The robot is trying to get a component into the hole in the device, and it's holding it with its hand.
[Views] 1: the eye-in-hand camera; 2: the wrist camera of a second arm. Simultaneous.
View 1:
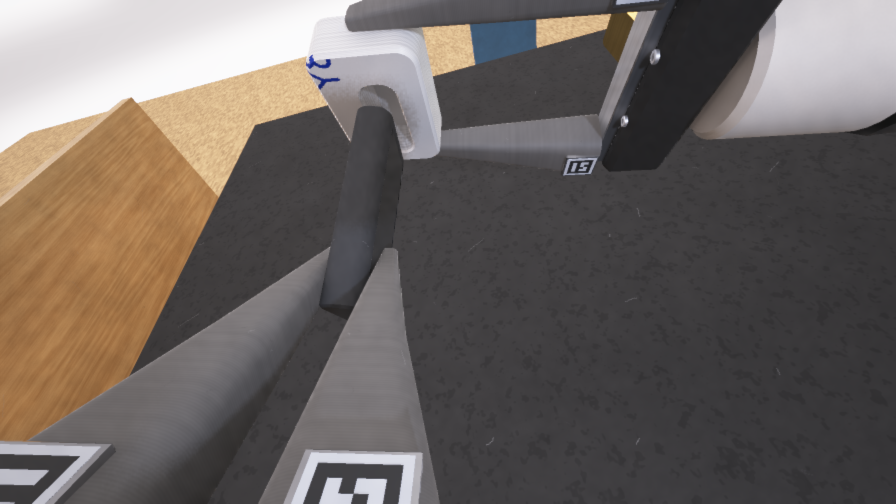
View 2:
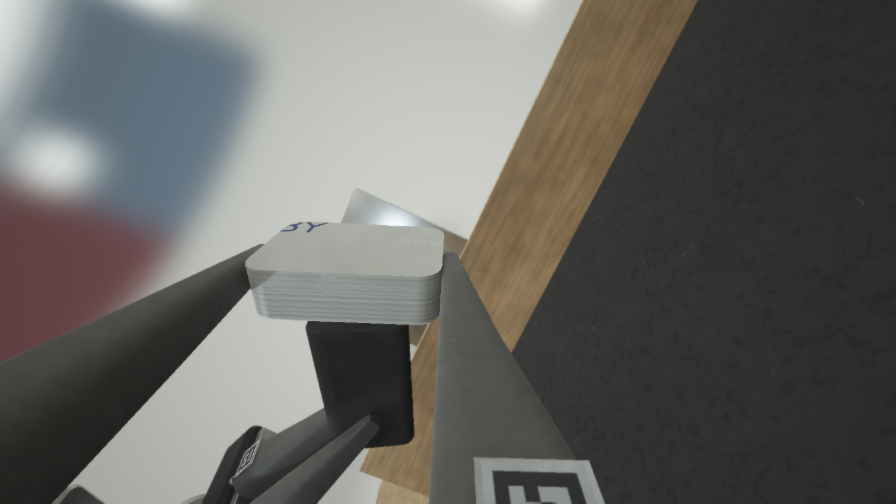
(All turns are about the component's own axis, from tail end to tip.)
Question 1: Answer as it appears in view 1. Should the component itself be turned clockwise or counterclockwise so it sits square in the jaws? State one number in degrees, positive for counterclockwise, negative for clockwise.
-2
